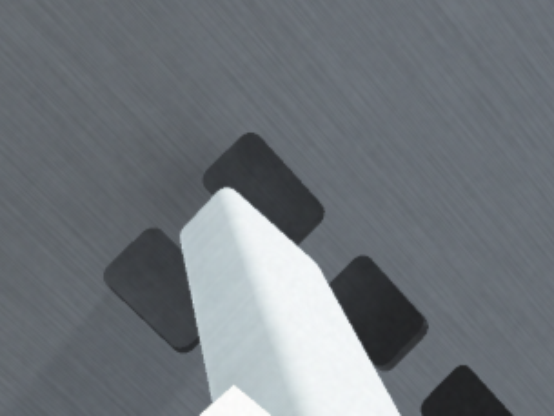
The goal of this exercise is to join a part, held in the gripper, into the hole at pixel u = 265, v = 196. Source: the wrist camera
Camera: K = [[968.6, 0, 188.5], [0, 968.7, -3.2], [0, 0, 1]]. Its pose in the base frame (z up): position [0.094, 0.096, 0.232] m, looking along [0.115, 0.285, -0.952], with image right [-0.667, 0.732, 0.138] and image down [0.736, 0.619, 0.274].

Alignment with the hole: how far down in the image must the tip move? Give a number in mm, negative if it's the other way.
-4

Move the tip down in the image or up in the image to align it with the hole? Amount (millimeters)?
up, 4 mm

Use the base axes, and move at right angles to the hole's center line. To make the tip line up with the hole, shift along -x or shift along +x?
-x

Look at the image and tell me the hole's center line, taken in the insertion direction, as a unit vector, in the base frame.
[0.18, -0.03, -0.98]

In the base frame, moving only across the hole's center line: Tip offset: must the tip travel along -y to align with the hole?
no

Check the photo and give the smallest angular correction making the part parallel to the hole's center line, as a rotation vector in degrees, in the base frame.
[-10, -5, -2]

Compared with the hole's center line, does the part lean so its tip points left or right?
right

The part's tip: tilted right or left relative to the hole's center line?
right

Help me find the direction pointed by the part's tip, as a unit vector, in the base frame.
[0.09, 0.16, -0.98]

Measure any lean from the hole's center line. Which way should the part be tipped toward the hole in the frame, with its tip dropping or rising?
rising

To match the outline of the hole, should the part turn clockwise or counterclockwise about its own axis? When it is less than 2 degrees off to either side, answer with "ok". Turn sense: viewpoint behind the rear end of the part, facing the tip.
clockwise

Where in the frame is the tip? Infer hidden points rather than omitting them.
[249, 252]

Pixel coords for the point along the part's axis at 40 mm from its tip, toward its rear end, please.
[306, 400]

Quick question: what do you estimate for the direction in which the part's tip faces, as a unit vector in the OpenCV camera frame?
[-0.08, -0.11, 0.99]

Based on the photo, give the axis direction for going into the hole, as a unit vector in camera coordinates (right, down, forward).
[-0.28, -0.15, 0.95]

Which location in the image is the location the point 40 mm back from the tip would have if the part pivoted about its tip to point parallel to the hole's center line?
[382, 410]

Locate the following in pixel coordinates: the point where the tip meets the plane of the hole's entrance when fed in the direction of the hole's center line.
[225, 223]
